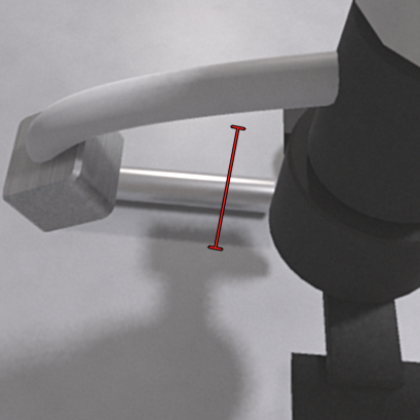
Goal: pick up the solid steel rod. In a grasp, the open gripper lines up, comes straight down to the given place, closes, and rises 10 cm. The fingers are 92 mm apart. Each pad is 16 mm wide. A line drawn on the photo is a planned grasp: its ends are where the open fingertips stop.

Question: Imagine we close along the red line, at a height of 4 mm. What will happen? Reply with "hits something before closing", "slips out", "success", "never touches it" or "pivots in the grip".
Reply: success
